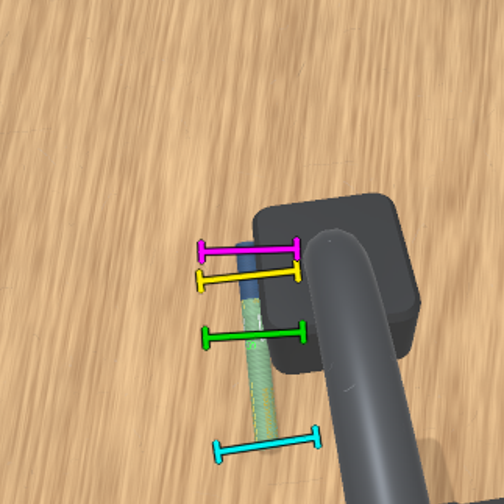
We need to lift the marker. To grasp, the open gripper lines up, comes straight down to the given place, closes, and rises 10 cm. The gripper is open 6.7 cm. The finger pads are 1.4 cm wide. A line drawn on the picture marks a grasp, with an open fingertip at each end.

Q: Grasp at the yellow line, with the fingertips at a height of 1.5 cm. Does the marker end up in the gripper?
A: No
